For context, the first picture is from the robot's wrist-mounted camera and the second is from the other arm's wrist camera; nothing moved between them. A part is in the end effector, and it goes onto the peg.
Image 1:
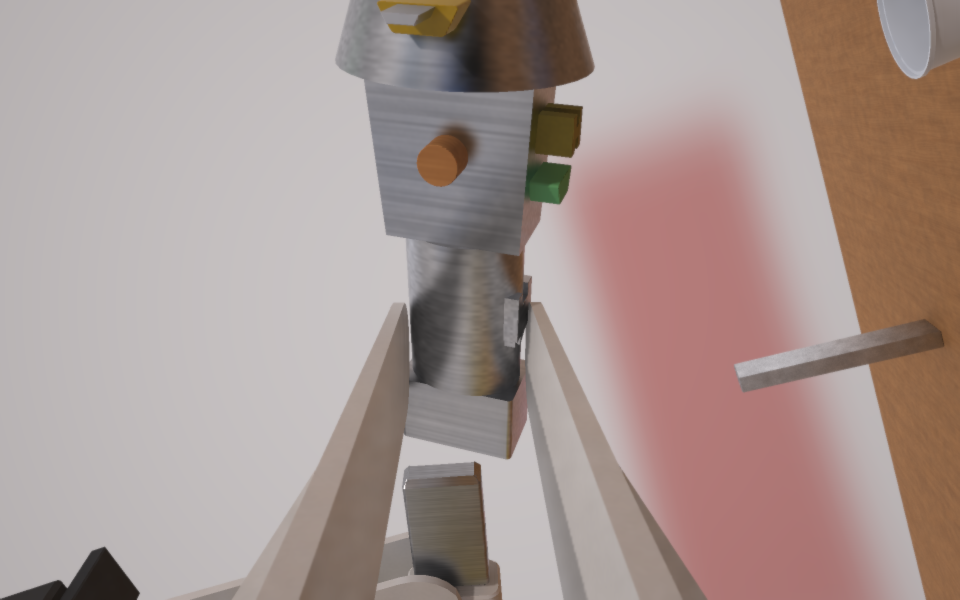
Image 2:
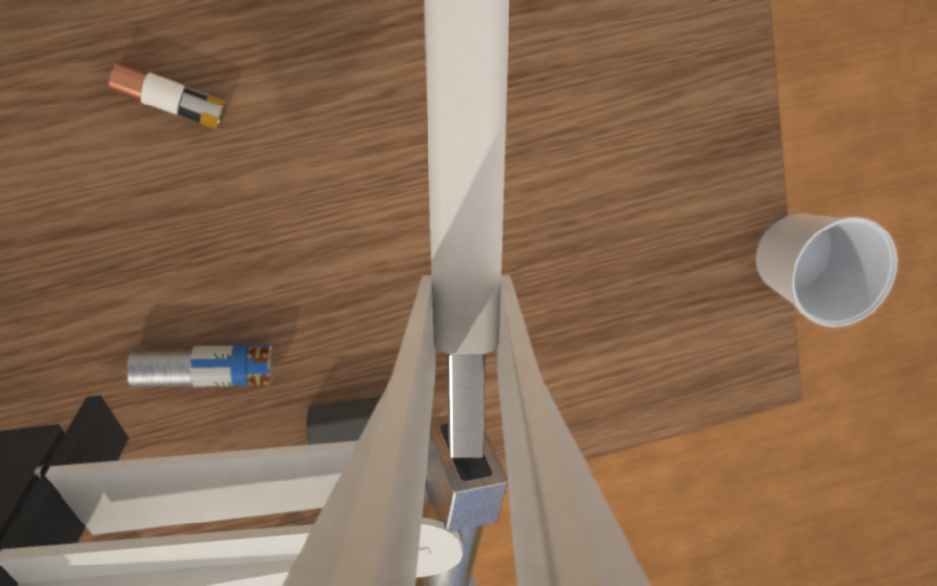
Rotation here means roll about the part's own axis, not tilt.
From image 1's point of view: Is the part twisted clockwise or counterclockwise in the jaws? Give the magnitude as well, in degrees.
19° clockwise
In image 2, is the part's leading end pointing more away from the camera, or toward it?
Toward
